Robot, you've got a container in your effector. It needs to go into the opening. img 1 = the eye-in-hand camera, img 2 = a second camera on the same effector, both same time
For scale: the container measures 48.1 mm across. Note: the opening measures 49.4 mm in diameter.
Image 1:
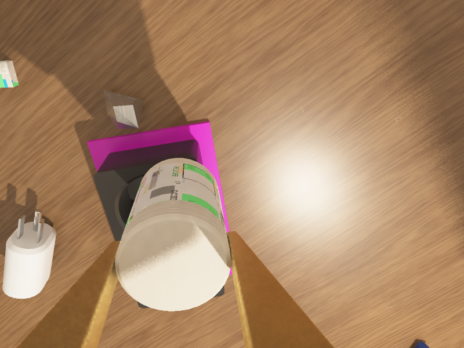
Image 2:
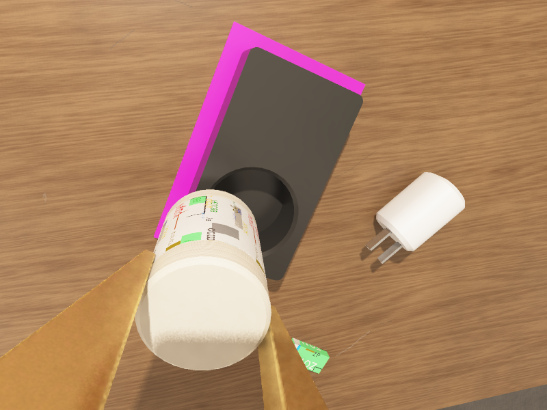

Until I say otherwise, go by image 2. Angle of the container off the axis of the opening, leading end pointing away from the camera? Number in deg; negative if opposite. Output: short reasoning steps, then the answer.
Leading end at [210, 232]
50 mm back along its center line: [207, 282]
If it were straight, that would be at [216, 276]
The difference has a component of 3.0 px further from the camera
At about 2.19 px/mm, that's 3.0 / 2.19 = 1.4 mm
Its back end leans asin(1.4 / 50) = 2° that way, so its leading end points nearer to the camera
So: -2

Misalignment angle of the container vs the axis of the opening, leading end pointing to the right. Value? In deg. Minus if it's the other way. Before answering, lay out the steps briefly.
Leading end at [210, 232]
50 mm back along its center line: [207, 282]
If it were straight, that would be at [216, 276]
The difference has a component of 10.7 px to the left
At about 2.48 px/mm, that's 10.7 / 2.48 = 4.3 mm
Its back end leans asin(4.3 / 50) = 5° that way, so its leading end points to the right
So: 5
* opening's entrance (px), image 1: [156, 210]
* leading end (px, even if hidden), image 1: [179, 194]
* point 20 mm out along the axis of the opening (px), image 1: [152, 227]
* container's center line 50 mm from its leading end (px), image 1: [176, 236]
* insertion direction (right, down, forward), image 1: [-0.06, -0.42, 0.90]
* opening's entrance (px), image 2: [250, 214]
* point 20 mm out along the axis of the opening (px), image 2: [256, 227]
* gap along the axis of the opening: 8.9 mm
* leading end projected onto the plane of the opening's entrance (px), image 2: [210, 226]
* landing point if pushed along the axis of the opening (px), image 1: [180, 187]
